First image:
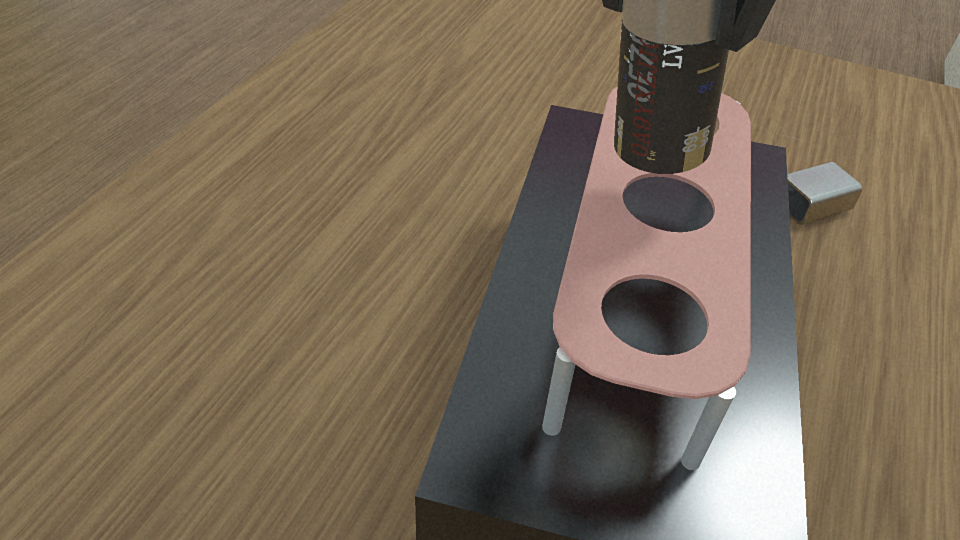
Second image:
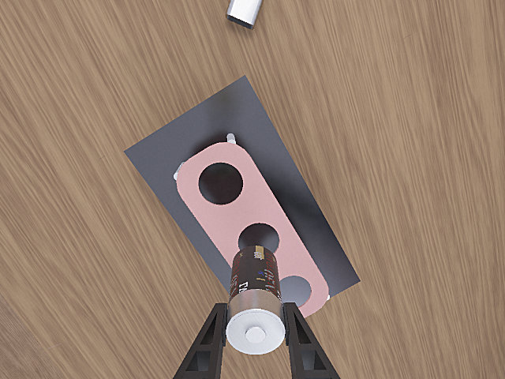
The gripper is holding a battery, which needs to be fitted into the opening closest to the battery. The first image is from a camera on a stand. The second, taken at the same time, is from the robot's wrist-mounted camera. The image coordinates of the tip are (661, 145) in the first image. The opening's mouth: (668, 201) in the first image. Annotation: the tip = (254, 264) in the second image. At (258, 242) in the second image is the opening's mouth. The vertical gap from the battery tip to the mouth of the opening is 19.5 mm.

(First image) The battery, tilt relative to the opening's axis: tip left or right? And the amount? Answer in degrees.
Right, 6.6°

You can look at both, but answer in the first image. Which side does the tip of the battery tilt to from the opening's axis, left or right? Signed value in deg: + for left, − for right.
-6.6

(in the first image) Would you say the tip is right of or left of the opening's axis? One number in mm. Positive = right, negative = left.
-6.0

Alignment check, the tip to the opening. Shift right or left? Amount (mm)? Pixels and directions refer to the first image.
Right, 6.0 mm

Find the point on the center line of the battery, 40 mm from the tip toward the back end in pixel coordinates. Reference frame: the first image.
(678, 6)

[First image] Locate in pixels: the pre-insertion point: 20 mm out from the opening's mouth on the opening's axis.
(685, 145)

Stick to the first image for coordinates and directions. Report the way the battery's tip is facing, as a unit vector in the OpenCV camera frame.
[0.07, 0.70, 0.71]

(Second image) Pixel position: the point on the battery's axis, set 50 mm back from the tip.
(255, 333)

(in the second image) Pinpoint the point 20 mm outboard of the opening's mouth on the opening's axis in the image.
(262, 257)

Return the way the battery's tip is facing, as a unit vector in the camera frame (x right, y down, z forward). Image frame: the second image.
[0.00, -0.37, 0.93]

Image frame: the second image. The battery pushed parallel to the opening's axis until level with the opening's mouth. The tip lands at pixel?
(251, 248)

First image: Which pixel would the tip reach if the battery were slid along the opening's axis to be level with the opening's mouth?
(647, 200)

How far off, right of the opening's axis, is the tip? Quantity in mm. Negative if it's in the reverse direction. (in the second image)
-5.2
